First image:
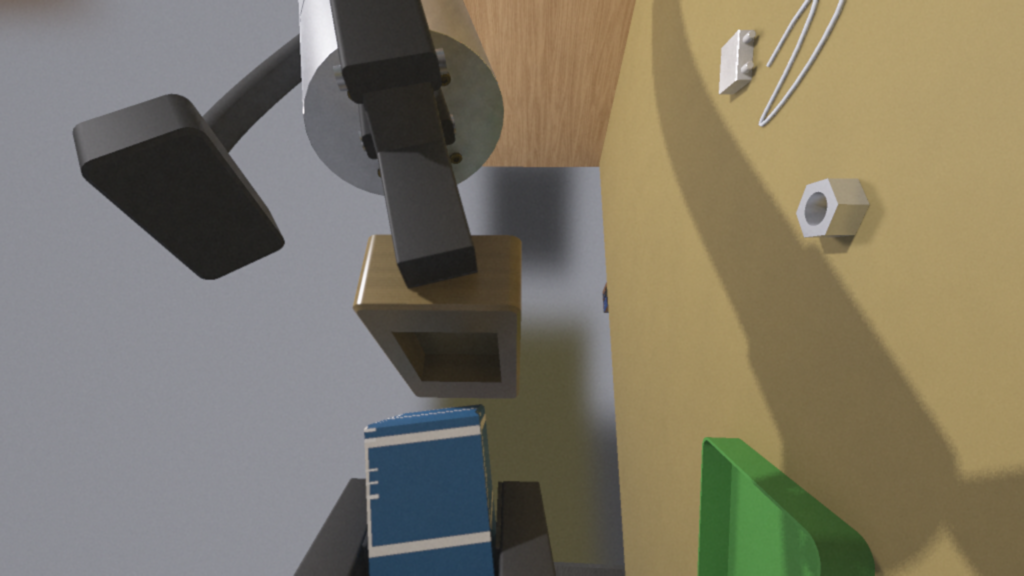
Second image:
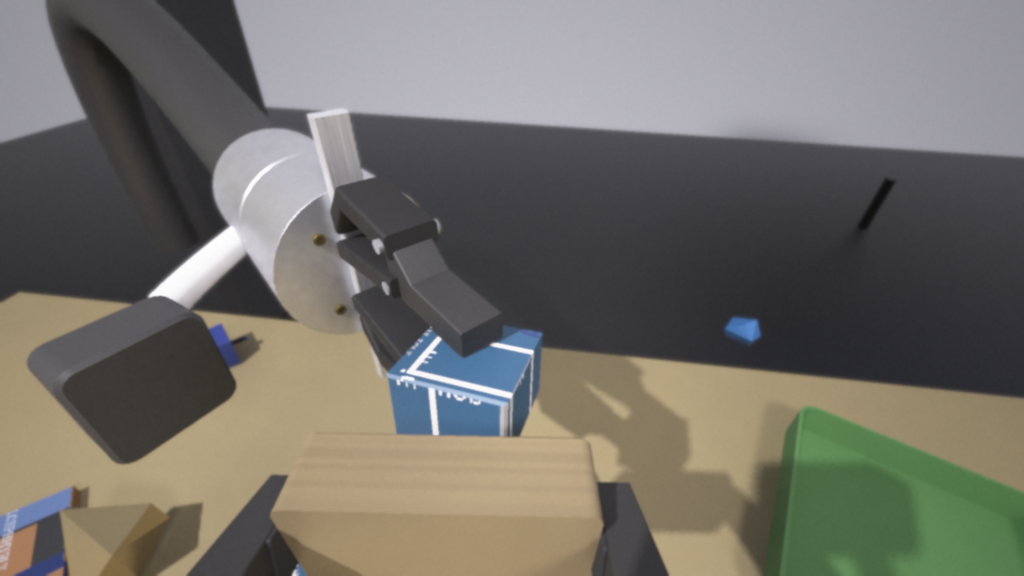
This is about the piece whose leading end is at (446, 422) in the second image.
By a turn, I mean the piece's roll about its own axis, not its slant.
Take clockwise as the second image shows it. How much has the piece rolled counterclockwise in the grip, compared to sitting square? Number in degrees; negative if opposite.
1

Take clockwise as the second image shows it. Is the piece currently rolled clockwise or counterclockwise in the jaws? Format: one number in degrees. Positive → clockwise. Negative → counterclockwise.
-1

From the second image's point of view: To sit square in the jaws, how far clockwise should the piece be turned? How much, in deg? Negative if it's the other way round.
1

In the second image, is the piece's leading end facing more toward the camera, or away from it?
Toward
